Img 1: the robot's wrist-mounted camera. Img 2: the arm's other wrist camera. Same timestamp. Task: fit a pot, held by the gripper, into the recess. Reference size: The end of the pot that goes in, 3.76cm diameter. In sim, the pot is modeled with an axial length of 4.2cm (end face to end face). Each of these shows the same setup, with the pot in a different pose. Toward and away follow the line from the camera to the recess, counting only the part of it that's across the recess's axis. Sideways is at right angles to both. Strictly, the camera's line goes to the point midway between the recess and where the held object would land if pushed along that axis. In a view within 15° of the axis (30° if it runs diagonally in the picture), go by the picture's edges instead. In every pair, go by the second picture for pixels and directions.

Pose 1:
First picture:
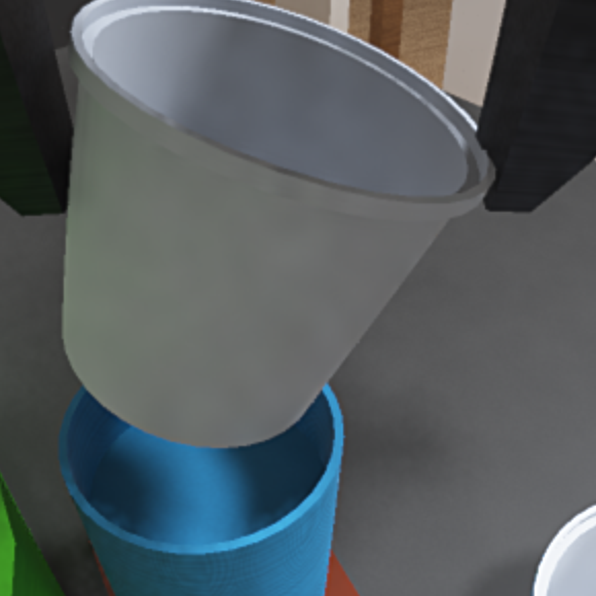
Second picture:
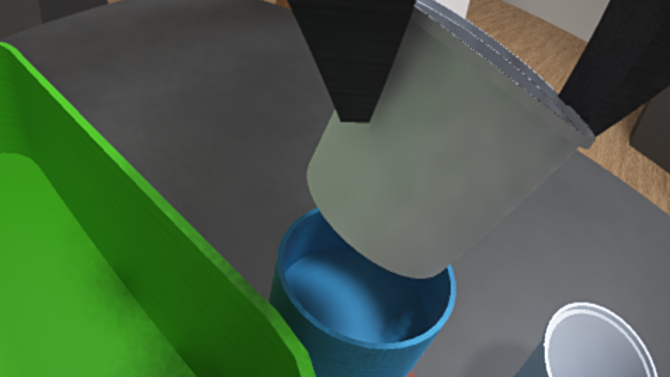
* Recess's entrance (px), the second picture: [370, 266]
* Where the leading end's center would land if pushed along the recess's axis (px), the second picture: [366, 252]

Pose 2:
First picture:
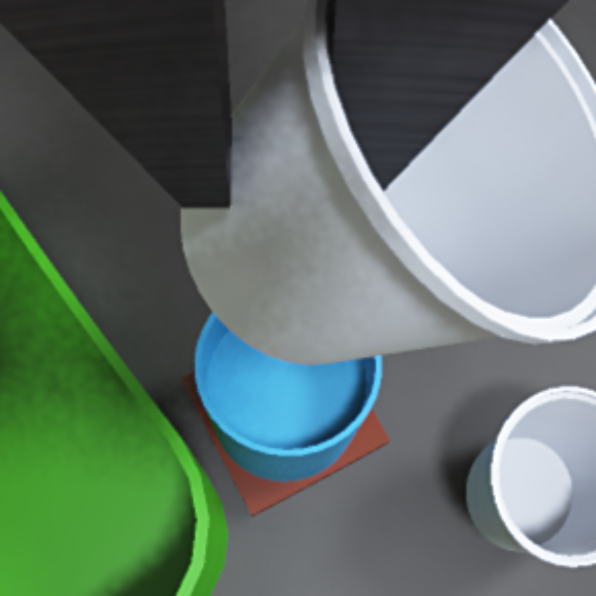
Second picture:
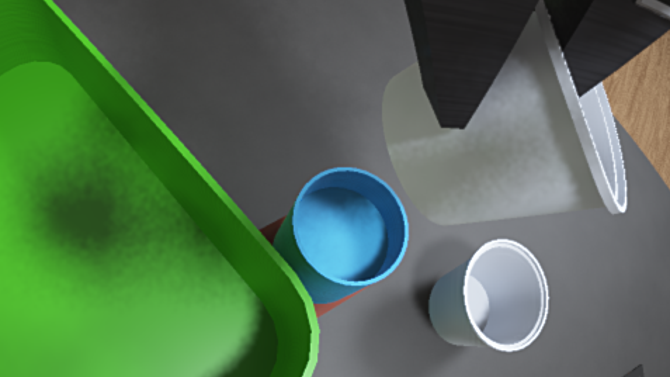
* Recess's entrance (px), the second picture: [352, 224]
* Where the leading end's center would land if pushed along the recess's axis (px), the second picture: [352, 224]

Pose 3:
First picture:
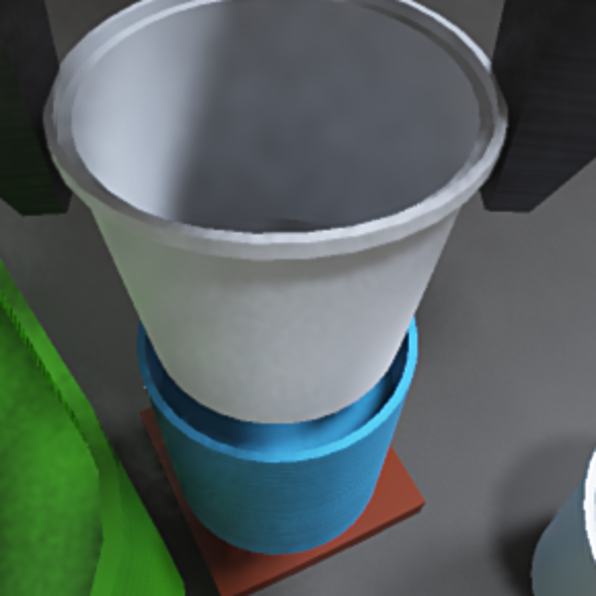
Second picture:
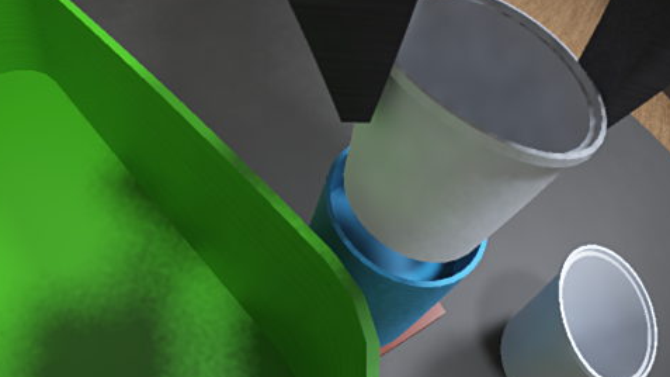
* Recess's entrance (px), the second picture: [410, 204]
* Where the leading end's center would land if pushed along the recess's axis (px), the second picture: [410, 204]

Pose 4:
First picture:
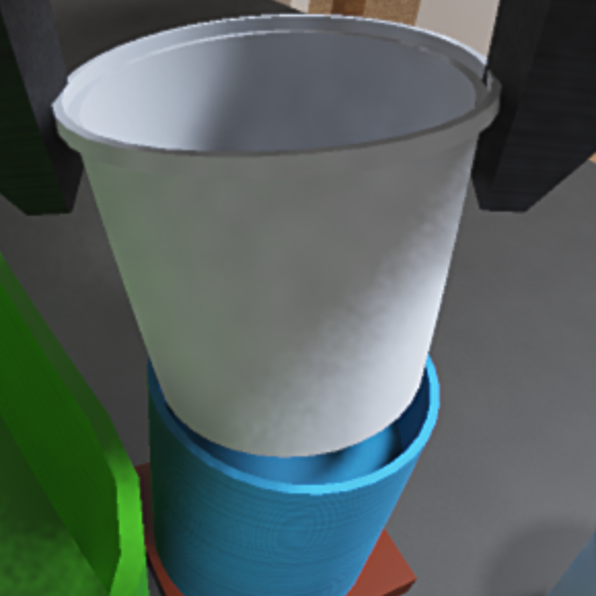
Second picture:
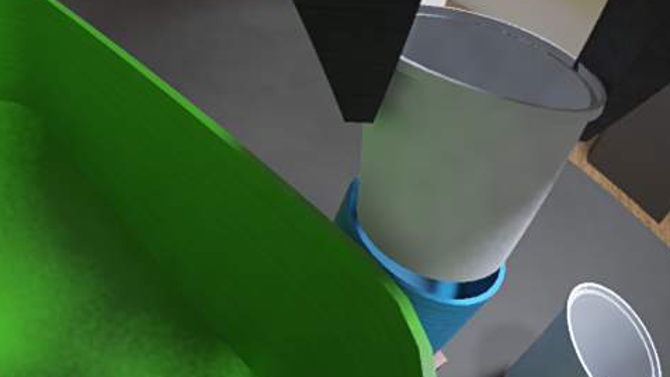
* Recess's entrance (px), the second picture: [430, 227]
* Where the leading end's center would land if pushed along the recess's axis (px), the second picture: [426, 232]

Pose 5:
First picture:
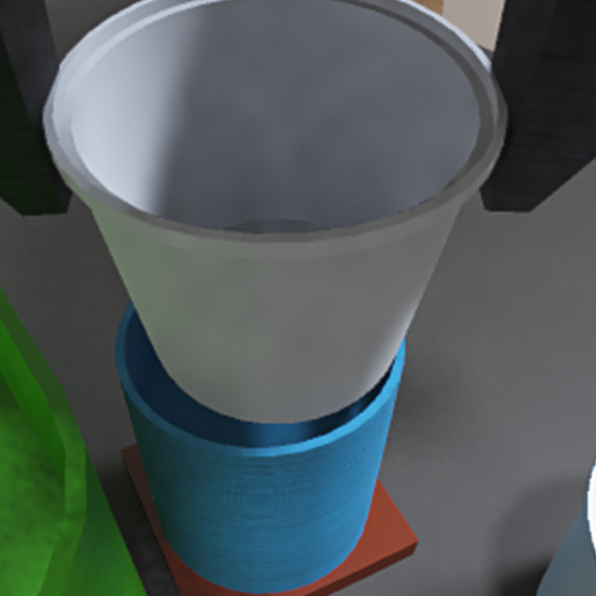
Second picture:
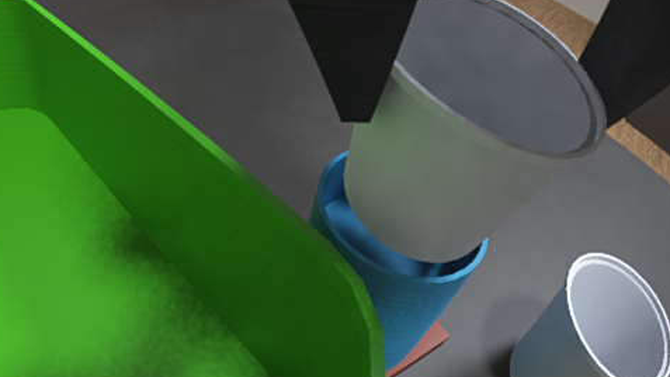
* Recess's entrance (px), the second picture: [406, 205]
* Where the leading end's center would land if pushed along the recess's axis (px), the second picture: [414, 201]

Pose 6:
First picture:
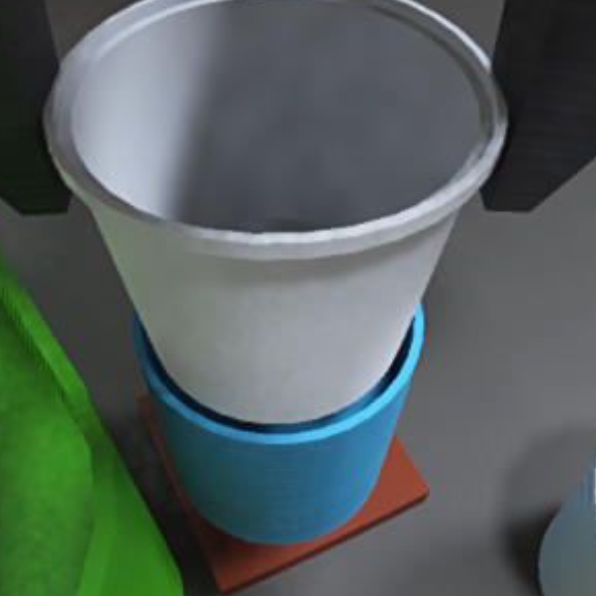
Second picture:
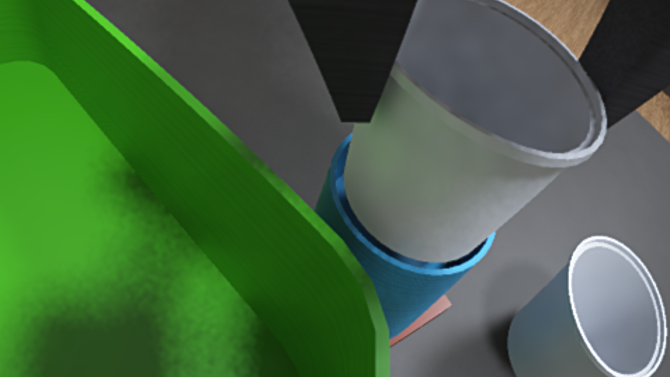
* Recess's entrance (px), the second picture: [418, 190]
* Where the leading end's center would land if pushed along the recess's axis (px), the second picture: [418, 192]
